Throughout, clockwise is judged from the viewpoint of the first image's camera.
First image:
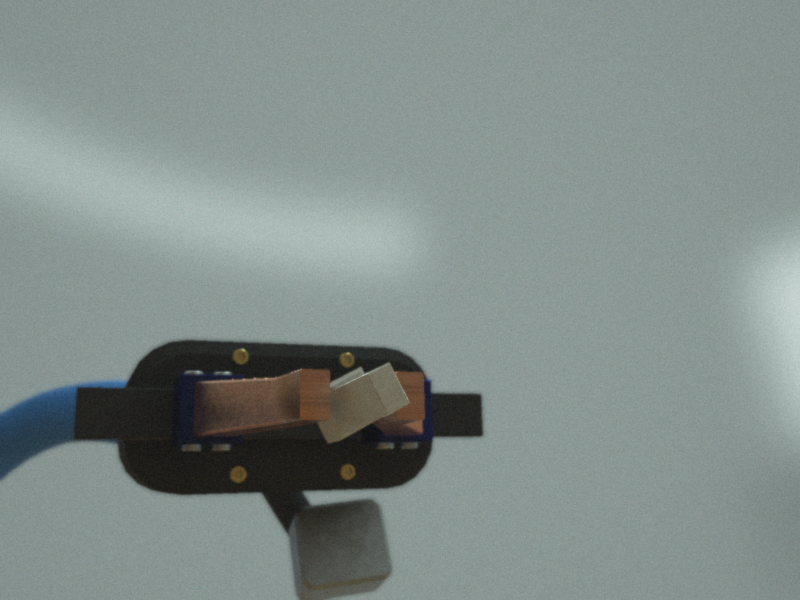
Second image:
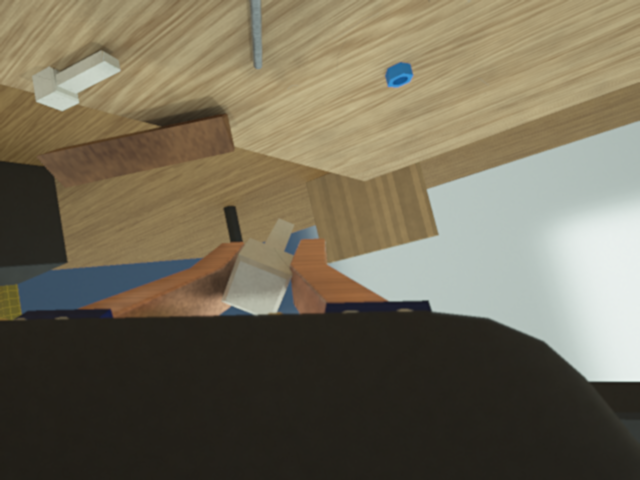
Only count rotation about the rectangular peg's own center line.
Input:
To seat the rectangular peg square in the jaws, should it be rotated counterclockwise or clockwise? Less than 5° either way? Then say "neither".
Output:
Clockwise
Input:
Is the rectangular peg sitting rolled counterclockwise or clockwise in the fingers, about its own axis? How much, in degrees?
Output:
Counterclockwise, 27.4°
